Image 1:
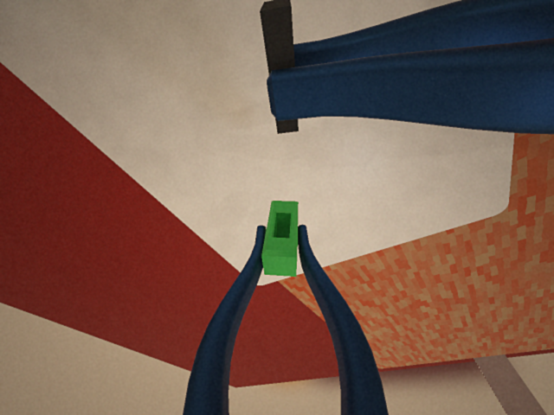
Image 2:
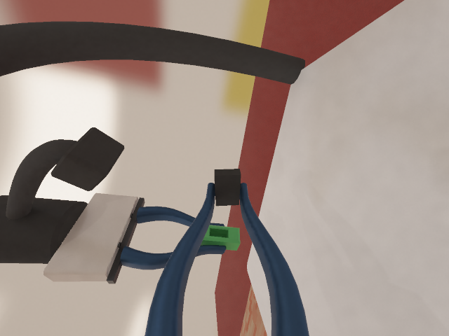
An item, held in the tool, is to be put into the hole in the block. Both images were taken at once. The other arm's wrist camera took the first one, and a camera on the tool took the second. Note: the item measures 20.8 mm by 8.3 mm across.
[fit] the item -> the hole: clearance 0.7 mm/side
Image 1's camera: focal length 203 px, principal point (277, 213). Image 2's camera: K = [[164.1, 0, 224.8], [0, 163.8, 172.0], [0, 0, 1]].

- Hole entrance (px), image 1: (282, 223)
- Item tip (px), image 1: (287, 119)
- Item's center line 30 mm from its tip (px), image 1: (278, 24)
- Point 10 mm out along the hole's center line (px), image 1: (282, 211)
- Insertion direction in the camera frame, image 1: [0.03, 0.75, 0.67]
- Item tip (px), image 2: (227, 202)
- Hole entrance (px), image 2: (219, 232)
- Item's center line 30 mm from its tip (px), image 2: (227, 176)
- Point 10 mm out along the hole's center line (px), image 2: (220, 228)
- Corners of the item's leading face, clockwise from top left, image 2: (215, 199), (237, 198), (239, 205), (215, 206)
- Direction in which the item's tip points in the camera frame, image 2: [0.00, 0.80, 0.60]
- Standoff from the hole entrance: 62.6 mm
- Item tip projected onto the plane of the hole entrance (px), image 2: (218, 234)
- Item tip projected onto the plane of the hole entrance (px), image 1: (287, 224)
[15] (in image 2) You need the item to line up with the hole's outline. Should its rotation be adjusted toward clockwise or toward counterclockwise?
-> It should be adjusted toward clockwise.
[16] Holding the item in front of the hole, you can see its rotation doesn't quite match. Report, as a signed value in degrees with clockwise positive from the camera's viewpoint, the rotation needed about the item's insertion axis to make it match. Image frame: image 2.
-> +4 degrees
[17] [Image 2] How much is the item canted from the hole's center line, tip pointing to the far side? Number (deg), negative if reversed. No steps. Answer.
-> -3
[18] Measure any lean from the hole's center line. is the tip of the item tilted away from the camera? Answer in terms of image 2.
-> no
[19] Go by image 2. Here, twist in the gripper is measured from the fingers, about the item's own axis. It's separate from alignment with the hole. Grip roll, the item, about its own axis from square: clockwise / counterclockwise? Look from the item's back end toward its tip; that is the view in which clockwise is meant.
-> Counterclockwise
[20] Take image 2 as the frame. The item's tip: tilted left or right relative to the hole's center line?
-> Right
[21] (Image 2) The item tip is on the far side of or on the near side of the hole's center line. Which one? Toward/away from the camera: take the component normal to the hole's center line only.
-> Near side
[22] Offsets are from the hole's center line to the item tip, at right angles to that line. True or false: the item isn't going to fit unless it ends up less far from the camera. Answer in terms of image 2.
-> False
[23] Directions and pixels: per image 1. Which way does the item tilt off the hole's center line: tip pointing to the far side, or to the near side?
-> Far side
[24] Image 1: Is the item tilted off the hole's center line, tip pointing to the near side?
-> No
